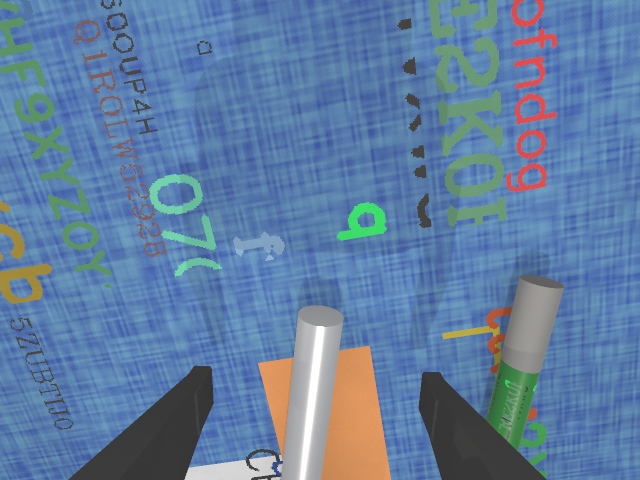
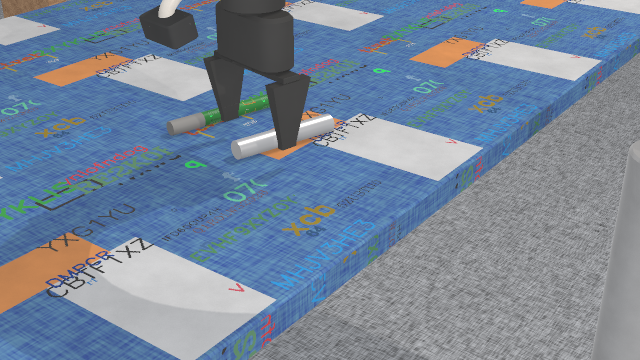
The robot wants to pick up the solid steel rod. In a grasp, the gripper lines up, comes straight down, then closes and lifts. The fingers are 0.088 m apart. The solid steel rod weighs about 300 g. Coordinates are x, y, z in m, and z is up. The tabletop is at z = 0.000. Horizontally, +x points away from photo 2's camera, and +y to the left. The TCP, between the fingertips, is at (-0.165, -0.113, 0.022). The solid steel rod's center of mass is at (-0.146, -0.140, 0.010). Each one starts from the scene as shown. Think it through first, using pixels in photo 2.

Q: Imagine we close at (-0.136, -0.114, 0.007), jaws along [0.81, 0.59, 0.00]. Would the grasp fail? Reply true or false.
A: Open fingertips: (239, 121) and (283, 148)
Their height above the table: 0.007 m
Way in: clear.
The fingers overlap it by 0.013 m from their tips.
Width at the pads: 0.022 m
Once gripped, the pads press on it head-on.
Weight: about 300 g
Center of mass: (284, 135), 0.015 m horizontally from the middle of where it's gripped
The pads can hold that.
Answer: false

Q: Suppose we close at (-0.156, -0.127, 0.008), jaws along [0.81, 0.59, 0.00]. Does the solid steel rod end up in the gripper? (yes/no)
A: Open fingertips: (249, 127) and (295, 155)
Their height above the table: 0.008 m
Way in: clear.
The fingers overlap it by 0.012 m from their tips.
Width at the pads: 0.019 m
Once gripped, the pads press on it head-on.
Weight: about 300 g
Center of mass: (284, 135), 0.017 m horizontally from the middle of where it's gripped
The pads can hold that.
Answer: yes
